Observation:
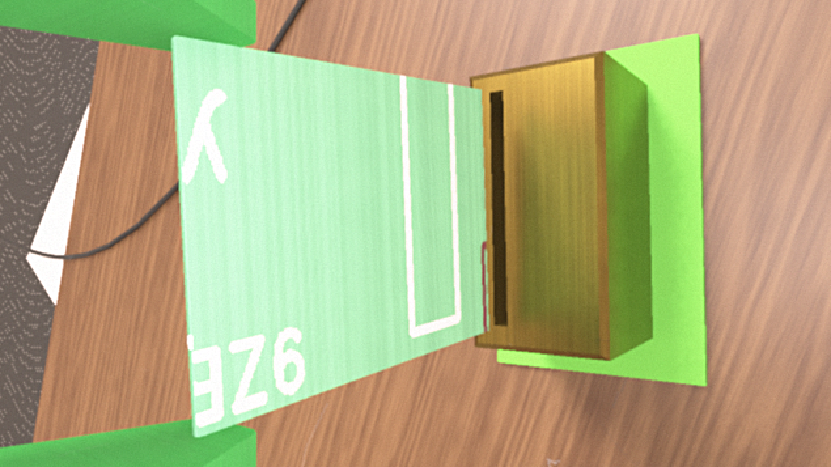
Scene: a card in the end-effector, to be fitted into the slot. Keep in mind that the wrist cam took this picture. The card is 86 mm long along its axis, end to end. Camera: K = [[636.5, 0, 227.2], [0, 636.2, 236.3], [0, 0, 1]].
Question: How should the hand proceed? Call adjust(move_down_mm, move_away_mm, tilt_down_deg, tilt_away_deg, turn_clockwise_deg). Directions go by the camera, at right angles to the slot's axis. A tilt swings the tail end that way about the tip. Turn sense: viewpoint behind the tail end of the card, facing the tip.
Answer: adjust(-1.0, 1.3, -4, -3, -1)
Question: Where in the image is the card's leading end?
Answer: (483, 211)
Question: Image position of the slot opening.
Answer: (498, 208)
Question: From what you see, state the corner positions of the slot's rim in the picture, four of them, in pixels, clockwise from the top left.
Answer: (489, 92), (503, 89), (507, 326), (493, 325)
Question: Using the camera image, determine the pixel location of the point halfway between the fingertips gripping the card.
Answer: (231, 236)
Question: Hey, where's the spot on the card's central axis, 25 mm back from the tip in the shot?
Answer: (424, 216)
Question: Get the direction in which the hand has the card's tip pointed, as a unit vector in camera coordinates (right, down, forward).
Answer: [0.74, -0.07, 0.67]
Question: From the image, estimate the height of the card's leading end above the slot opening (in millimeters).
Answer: 11.8 mm
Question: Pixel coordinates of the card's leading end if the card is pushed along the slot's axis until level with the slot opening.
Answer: (503, 212)
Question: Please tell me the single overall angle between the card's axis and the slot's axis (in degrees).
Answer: 6°
